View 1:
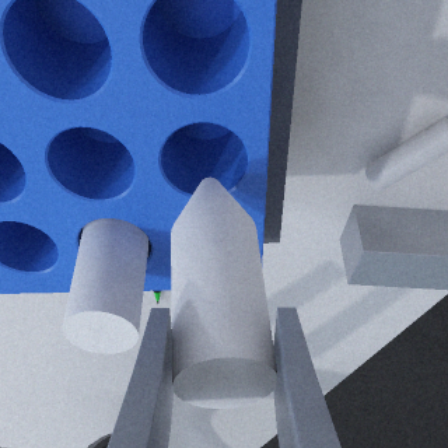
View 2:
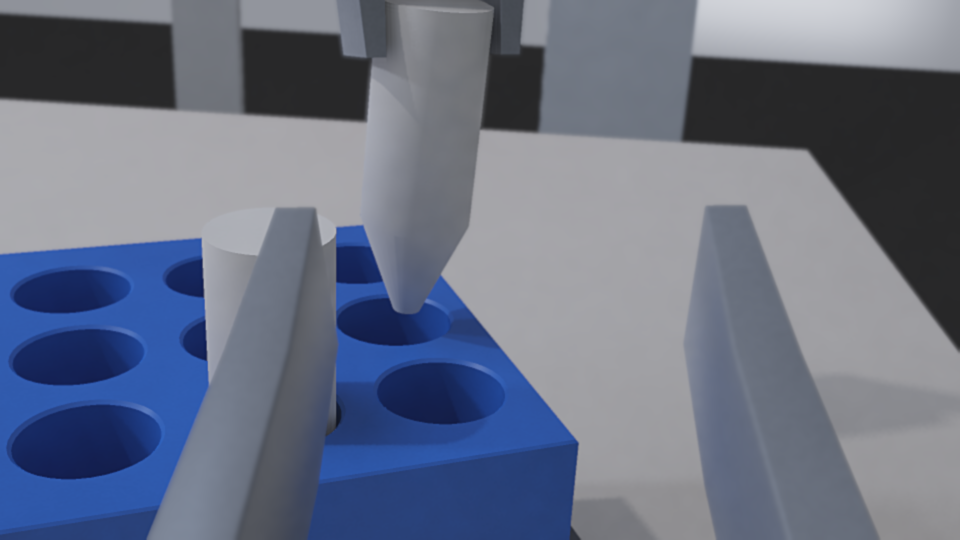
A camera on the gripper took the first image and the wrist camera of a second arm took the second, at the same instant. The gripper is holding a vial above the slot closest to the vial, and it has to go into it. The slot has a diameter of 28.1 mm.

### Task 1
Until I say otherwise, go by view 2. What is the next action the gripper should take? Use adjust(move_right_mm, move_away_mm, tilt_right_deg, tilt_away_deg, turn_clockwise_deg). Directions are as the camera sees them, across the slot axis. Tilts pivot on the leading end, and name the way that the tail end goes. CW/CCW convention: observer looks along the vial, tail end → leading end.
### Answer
adjust(-3.0, 4.2, -3, -1, 0)
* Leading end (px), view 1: (209, 185)
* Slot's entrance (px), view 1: (204, 163)
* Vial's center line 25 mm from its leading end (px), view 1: (214, 241)
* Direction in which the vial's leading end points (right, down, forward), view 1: [-0.05, -0.83, 0.56]
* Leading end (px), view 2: (406, 308)
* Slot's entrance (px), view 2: (393, 318)
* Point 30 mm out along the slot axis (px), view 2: (396, 204)
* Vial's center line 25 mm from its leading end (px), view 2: (415, 211)
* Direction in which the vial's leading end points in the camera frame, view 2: [-0.11, 0.92, 0.37]
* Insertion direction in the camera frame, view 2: [-0.05, 0.92, 0.39]
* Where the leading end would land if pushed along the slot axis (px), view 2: (405, 326)
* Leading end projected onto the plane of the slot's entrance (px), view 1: (210, 175)
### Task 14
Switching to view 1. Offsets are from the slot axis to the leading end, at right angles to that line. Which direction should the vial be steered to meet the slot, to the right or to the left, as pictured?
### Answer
It should be steered to the left.
